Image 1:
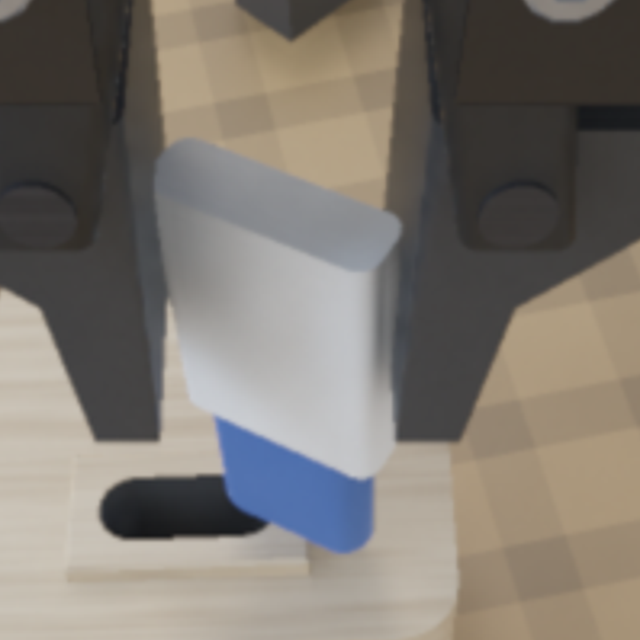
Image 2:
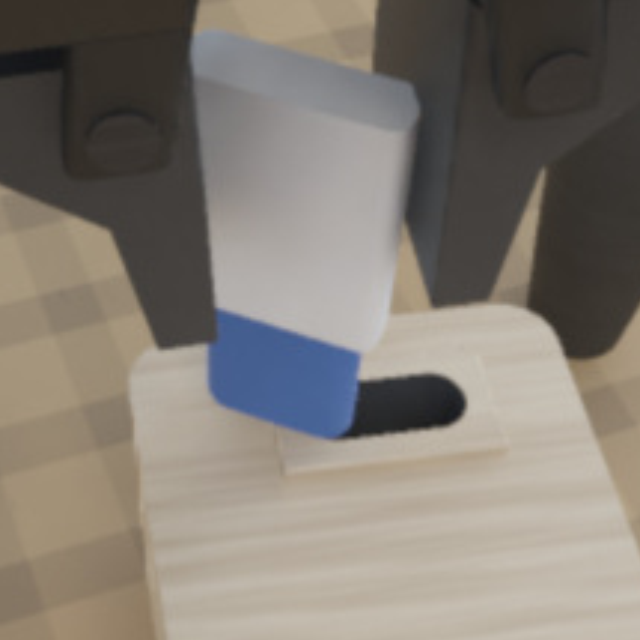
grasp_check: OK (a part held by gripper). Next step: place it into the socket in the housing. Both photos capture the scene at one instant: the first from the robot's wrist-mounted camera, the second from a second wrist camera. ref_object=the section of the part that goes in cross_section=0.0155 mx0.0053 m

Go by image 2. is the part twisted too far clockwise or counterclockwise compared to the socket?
clockwise

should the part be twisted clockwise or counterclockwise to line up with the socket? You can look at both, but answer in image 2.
counterclockwise

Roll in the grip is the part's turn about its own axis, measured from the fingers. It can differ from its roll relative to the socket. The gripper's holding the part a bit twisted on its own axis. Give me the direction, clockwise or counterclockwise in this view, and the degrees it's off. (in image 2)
Clockwise, 31°

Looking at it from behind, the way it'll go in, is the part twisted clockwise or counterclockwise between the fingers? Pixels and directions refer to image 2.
clockwise

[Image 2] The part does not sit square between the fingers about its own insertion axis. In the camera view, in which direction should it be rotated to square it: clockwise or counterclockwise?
Counterclockwise

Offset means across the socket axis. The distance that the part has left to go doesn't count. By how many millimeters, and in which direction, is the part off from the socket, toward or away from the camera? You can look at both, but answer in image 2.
2.0 mm toward the camera

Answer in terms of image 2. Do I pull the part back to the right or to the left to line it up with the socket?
right

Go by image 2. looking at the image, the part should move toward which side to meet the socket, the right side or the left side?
the right side
